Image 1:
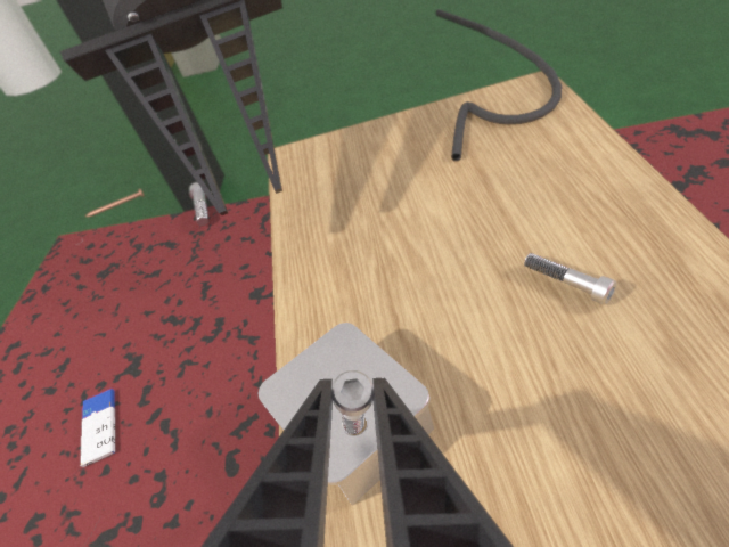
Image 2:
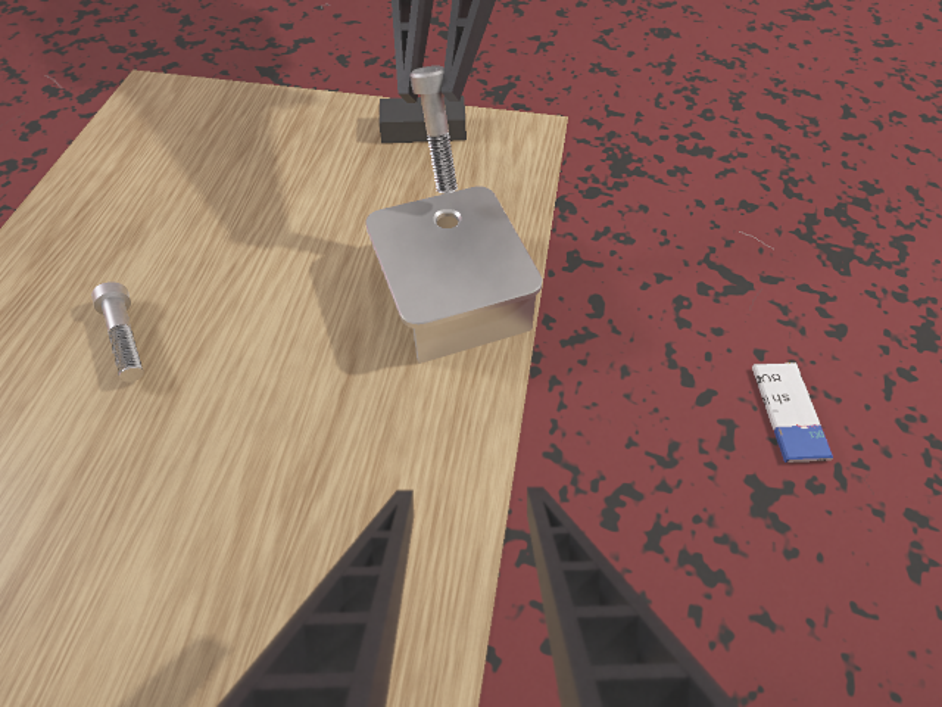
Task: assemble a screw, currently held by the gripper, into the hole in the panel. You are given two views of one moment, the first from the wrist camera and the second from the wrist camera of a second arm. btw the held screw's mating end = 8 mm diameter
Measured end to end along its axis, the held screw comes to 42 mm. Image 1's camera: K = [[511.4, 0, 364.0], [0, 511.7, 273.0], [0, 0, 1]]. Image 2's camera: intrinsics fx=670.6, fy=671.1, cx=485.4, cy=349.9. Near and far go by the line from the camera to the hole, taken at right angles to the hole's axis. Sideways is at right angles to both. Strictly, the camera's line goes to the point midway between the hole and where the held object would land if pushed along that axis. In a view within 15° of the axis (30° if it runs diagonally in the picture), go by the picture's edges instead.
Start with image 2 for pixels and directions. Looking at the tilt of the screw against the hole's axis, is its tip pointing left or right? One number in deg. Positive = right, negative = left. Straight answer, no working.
+6

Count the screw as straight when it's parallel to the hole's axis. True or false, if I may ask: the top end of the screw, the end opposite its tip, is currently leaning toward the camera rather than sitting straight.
False

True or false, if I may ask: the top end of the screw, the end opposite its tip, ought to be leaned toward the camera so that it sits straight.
True

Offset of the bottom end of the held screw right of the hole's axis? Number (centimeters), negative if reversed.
+0.05

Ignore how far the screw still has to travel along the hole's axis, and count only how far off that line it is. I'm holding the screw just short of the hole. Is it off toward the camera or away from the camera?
It's off away from the camera.

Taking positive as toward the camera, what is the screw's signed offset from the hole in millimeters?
-5.4 mm

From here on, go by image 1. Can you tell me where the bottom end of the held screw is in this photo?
(353, 423)

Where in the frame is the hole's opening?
(355, 423)

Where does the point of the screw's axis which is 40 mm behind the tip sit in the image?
(352, 392)

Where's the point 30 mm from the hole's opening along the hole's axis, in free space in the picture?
(334, 381)

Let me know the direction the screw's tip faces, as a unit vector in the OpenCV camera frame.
[-0.02, 0.49, 0.87]

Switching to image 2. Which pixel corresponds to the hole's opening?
(447, 218)

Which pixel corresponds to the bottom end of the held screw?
(447, 189)

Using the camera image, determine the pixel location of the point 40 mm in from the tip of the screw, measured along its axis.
(428, 77)

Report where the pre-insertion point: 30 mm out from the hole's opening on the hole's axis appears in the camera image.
(444, 153)

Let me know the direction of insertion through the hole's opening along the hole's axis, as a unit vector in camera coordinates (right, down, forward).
[-0.01, 0.58, 0.81]

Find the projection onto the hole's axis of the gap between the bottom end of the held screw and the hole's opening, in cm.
0.94 cm

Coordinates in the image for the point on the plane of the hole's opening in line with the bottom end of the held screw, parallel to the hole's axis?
(448, 208)

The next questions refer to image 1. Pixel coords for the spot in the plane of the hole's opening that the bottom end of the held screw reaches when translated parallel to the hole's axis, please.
(359, 435)

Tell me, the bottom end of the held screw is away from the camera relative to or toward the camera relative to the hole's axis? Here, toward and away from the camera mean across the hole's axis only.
toward

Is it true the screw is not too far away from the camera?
Yes
